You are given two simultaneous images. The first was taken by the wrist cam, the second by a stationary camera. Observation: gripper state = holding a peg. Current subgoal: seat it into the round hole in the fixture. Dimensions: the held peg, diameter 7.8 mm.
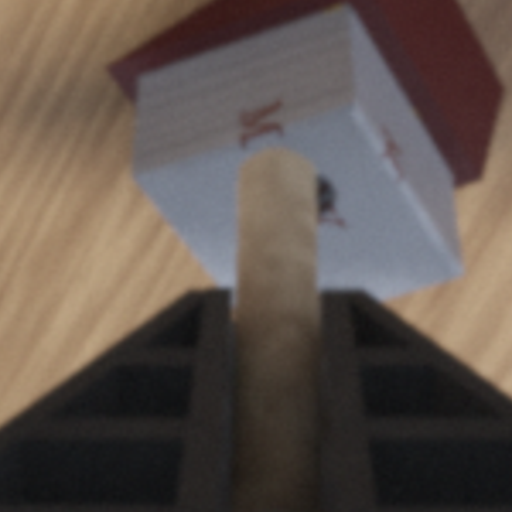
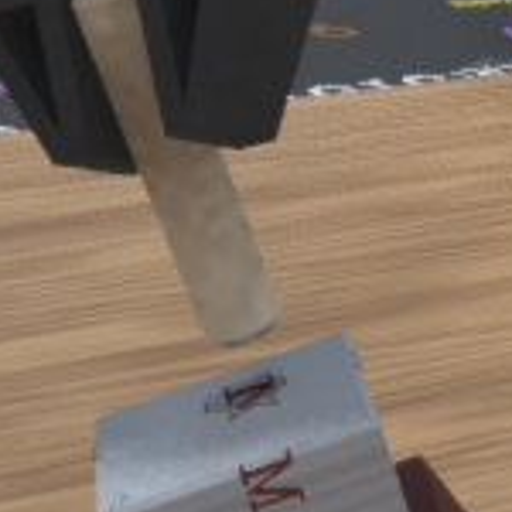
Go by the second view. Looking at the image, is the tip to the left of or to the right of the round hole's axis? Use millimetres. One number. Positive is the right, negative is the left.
2.0
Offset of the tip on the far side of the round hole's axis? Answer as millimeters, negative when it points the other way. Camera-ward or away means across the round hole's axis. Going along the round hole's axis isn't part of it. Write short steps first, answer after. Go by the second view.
The second view: tip at (248, 333), round hole at (244, 393)
The first view: tip at (277, 163), round hole at (297, 197)
Let g be the gap along the axis, d the offset away from the second view's camera, and s the offset to the right in the second view
s ≈ 2.0 mm
In the second view it looks 5.3 mm out along the axis: 0.96 g + 0.28 d = 5.3
In the first view it looks -3.4 mm out along the axis: 0.77 g - 0.58 d - 0.28 s = -3.4
Solving: g = 3.0 mm, d = 8.8 mm
Final answer: 8.8
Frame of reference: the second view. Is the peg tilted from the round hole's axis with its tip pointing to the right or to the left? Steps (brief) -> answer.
Tip at (248, 333)
30 mm back along its center line: (138, 56)
If it were straight, that would be at (154, 43)
The difference has a component of 18.9 px to the left
At about 10.77 px/mm, that's 18.9 / 10.77 = 1.8 mm
Its rear end leans asin(1.8 / 30) = 3° that way, so its tip points to the right
Final answer: Right
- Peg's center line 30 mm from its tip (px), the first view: (276, 449)
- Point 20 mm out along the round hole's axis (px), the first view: (301, 360)
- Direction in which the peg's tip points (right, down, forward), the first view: [0.00, -0.70, 0.72]
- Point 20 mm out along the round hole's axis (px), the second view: (180, 197)
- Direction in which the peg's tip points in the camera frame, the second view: [0.31, 0.92, 0.24]
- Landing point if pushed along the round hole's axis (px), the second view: (257, 361)
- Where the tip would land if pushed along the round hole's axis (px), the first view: (276, 141)
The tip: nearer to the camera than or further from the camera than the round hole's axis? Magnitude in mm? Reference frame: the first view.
Nearer, 8.8 mm
